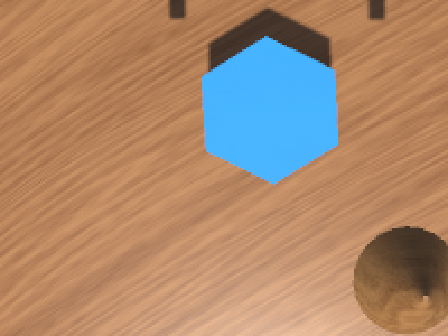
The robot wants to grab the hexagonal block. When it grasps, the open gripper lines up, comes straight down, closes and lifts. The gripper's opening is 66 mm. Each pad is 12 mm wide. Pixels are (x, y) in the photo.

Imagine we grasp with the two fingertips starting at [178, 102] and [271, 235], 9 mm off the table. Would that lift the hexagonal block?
No.
